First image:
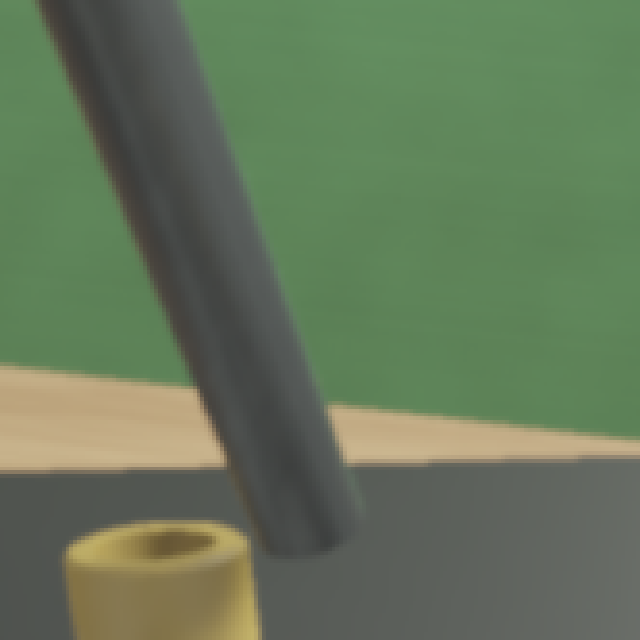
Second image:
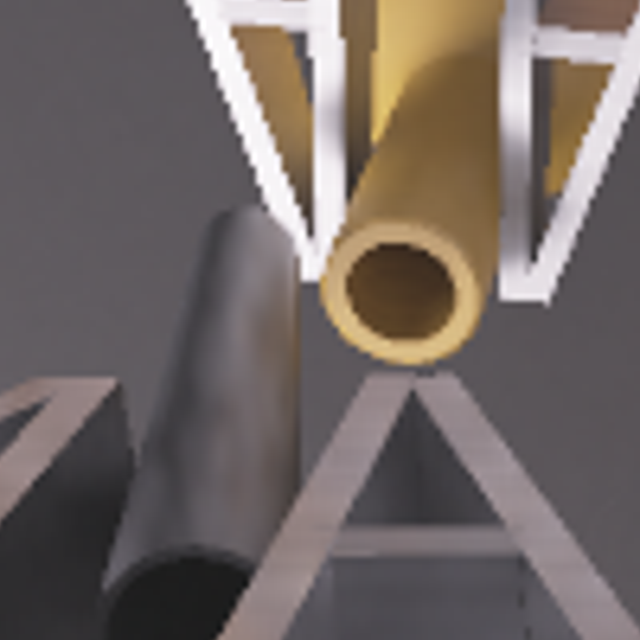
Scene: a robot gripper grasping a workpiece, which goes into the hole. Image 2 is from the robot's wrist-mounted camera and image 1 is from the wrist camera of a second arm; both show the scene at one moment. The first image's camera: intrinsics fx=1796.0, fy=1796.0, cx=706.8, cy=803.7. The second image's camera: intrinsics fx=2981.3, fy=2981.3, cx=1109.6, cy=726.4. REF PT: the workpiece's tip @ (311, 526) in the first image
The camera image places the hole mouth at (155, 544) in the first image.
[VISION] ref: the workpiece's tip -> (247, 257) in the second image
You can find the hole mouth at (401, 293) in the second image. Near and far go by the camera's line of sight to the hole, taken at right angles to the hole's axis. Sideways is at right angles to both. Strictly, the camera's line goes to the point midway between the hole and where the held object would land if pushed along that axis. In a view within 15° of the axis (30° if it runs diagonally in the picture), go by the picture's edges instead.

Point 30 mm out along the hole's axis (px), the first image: (80, 18)
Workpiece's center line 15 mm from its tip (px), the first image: (225, 304)
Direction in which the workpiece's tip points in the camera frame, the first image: [0.17, 0.72, 0.67]
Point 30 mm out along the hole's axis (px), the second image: (319, 504)
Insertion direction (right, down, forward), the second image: [-0.03, -0.55, 0.84]
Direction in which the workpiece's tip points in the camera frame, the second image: [-0.25, -0.27, 0.93]
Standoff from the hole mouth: 1 mm
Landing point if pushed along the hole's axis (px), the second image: (251, 249)
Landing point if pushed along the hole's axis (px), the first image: (314, 547)

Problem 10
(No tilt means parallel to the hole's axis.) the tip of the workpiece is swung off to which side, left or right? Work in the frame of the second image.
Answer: left

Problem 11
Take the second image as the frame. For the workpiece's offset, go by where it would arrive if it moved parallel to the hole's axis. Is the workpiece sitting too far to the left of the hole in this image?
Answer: Yes

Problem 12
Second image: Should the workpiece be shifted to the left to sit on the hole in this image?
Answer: No

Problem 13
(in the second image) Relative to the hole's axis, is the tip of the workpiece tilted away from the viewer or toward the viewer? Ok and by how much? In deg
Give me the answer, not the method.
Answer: 21° away

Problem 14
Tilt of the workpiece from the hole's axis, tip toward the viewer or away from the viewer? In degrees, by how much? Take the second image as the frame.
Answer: 21° away

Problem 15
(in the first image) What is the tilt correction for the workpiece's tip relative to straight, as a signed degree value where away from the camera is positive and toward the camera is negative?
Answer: -16°

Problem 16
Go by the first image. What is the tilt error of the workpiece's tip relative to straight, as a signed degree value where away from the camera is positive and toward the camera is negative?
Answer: +16°
